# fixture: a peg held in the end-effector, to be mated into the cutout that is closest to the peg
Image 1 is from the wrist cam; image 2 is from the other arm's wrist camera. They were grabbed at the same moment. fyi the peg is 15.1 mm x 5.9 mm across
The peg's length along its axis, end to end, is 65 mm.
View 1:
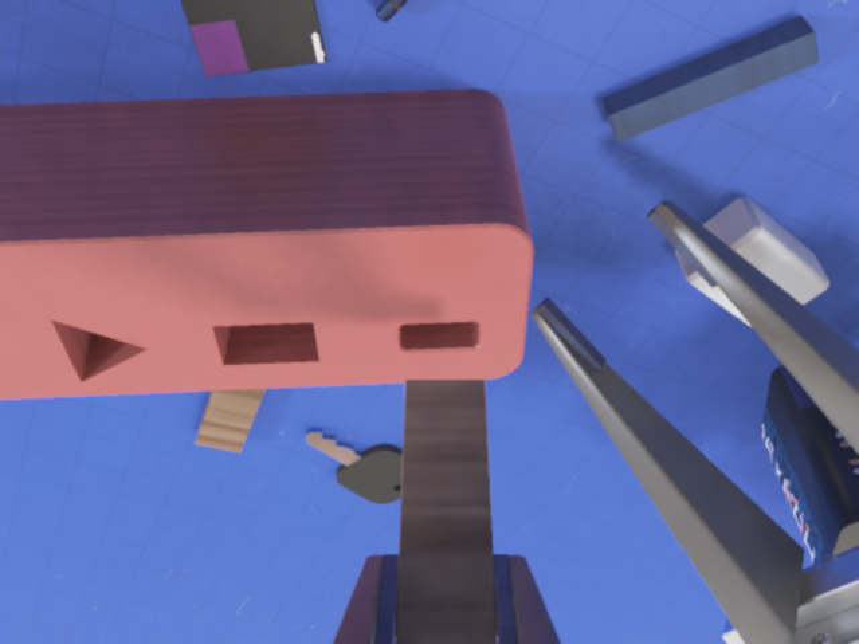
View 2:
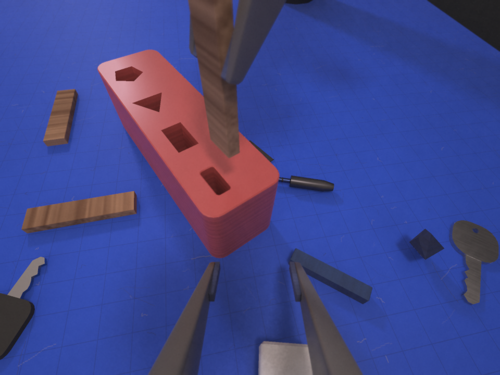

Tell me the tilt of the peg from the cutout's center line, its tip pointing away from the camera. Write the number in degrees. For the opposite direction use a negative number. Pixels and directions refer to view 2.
-2.2
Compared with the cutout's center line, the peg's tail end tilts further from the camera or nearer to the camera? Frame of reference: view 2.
Further
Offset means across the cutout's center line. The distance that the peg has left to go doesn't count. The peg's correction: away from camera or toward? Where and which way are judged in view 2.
Toward the camera.
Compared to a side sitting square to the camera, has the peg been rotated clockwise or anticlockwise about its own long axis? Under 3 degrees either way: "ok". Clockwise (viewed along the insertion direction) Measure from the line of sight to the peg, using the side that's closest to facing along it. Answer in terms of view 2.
Anticlockwise
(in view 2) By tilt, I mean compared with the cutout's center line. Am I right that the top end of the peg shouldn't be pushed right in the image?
No
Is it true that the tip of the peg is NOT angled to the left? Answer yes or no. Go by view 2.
yes
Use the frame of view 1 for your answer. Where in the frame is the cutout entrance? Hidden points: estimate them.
[439, 337]
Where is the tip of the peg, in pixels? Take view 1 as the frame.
[445, 389]
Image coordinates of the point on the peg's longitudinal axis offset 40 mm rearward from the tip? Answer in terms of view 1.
[446, 586]
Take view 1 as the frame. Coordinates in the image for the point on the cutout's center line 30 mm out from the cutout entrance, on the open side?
[447, 452]
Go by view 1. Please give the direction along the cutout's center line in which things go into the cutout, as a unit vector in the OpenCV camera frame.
[-0.04, -0.71, 0.70]
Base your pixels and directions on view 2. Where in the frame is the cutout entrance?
[215, 179]
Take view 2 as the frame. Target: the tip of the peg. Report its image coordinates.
[224, 145]
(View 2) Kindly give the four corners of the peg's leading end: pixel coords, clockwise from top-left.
[210, 139], [221, 133], [240, 152], [228, 158]
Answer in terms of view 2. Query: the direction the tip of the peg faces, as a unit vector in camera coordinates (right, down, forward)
[0.00, 0.61, 0.79]
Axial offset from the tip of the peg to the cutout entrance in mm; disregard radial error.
20.1 mm
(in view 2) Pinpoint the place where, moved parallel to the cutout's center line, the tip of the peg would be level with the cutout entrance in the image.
[226, 174]
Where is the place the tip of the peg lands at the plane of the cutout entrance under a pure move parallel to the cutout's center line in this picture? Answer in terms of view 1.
[439, 315]
